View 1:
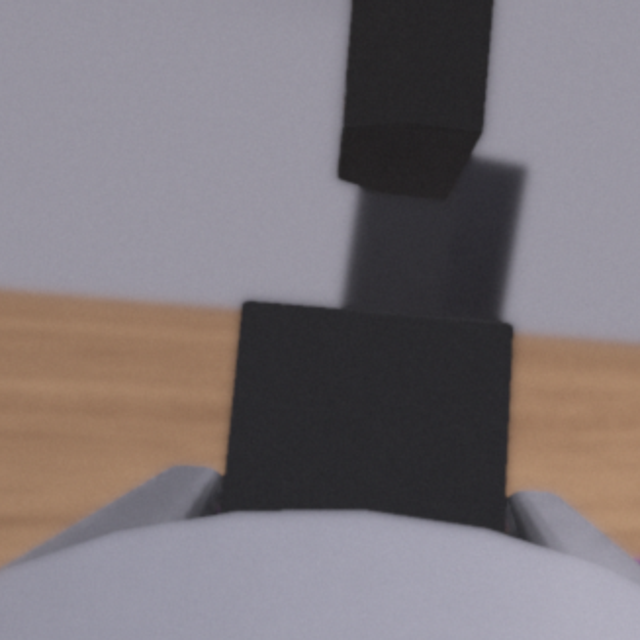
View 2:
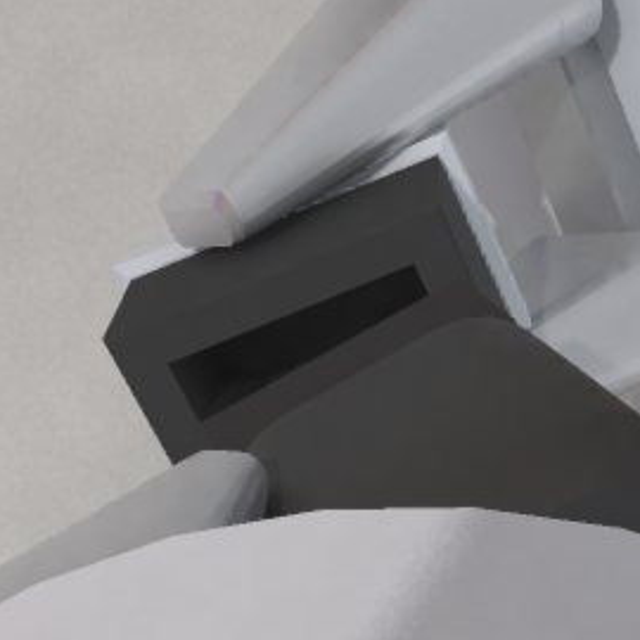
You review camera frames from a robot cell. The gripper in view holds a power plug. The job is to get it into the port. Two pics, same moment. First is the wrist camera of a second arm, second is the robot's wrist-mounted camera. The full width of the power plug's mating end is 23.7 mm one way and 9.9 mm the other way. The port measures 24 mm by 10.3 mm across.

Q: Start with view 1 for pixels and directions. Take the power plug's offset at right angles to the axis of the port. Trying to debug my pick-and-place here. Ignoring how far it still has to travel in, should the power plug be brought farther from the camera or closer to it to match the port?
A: Farther

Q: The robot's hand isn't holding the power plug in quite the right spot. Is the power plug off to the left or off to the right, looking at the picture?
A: It's off to the right.

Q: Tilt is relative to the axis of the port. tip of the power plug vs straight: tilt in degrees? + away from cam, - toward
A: +15°

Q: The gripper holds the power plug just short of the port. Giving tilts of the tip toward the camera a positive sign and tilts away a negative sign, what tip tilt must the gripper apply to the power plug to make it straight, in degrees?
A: +15°

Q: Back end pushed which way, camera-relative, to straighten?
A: Away from the camera.
